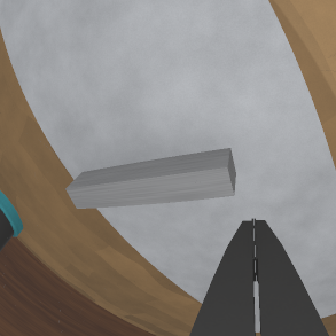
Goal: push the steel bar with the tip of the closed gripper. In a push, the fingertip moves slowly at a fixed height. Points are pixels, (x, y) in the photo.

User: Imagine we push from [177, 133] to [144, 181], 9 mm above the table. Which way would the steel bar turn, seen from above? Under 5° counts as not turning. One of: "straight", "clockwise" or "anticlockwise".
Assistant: clockwise
